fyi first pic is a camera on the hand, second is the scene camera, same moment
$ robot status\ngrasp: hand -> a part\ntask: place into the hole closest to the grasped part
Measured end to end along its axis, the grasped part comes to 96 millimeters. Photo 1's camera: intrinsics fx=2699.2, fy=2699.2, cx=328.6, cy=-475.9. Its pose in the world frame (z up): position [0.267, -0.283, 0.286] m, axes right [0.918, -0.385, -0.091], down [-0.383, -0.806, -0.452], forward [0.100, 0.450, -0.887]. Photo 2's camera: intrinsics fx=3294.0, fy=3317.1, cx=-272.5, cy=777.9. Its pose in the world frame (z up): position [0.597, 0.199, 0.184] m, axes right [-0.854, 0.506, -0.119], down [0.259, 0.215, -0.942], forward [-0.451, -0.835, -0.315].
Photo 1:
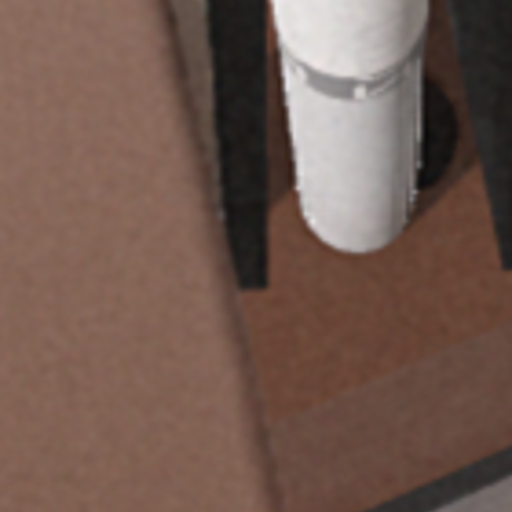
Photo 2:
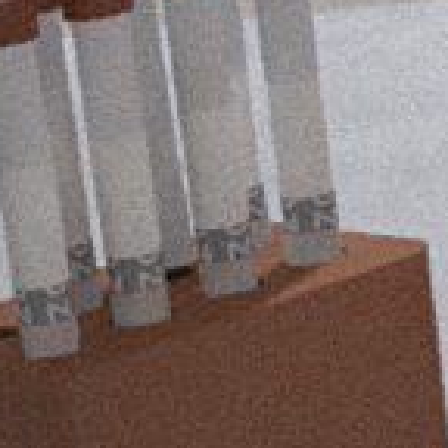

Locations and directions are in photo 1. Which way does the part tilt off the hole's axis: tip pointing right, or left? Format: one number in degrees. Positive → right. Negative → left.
0
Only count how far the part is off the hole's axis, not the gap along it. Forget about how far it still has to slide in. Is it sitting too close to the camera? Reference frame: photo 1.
Yes
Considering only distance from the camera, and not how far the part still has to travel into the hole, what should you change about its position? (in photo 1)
Move it farther from the camera
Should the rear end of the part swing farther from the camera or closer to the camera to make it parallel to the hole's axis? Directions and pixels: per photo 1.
Farther
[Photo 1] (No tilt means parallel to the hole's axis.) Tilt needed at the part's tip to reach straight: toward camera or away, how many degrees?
Toward, 3°
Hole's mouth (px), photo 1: [394, 129]
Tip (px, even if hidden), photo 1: [358, 195]
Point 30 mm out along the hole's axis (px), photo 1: [395, 1]
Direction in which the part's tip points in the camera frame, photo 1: [0.02, 0.43, 0.90]
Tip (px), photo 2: [169, 264]
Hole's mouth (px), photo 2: [161, 275]
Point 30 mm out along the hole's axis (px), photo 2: [135, 91]
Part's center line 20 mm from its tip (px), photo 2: [150, 142]
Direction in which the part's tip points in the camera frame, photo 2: [0.19, 0.93, 0.30]
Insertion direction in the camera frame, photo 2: [0.19, 0.92, 0.35]
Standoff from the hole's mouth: 0.4 mm
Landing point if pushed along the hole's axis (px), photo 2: [169, 266]
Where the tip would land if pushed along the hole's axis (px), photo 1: [358, 196]
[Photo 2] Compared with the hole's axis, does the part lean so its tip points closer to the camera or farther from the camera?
Closer
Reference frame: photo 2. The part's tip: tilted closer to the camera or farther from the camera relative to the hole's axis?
Closer
